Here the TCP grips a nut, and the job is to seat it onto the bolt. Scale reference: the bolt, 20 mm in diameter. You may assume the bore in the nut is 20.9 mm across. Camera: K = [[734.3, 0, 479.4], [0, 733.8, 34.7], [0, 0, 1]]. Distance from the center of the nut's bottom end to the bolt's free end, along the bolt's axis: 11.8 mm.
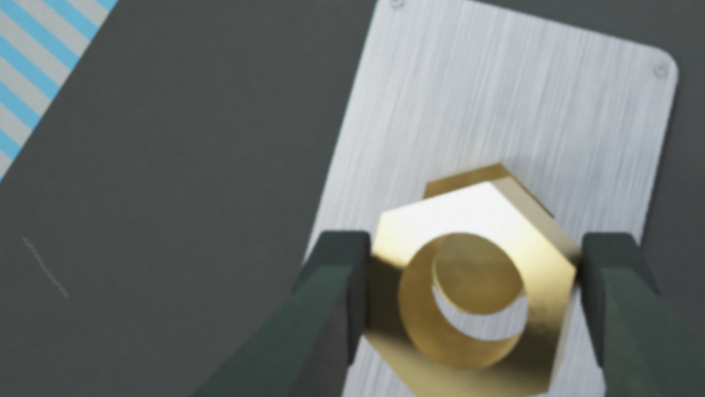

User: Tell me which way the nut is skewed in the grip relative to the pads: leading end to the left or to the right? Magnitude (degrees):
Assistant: right, 14 degrees
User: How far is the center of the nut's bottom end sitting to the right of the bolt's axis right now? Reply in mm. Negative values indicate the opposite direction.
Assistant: 1.0
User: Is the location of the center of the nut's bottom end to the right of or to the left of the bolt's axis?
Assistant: right
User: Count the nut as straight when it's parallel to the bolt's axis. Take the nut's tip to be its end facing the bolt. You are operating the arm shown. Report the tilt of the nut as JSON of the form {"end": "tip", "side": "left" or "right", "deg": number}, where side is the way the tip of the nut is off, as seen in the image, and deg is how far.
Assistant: {"end": "tip", "side": "right", "deg": 14}
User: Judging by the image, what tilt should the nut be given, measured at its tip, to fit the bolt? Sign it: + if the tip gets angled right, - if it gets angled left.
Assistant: -14°
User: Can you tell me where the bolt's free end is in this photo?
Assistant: (481, 265)
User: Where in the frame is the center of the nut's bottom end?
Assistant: (487, 278)
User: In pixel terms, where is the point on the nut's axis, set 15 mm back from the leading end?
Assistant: (465, 296)
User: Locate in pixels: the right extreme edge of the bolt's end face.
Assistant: (528, 265)
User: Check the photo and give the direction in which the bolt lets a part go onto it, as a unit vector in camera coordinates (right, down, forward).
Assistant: [0.00, 0.12, 0.99]
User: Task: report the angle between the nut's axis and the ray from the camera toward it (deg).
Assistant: 17 degrees
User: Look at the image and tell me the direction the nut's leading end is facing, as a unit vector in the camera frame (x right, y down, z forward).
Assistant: [0.25, 0.13, 0.96]
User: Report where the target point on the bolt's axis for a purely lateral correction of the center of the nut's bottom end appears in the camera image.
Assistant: (481, 278)
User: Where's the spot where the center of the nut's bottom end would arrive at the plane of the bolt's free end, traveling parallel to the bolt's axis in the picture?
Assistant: (486, 265)
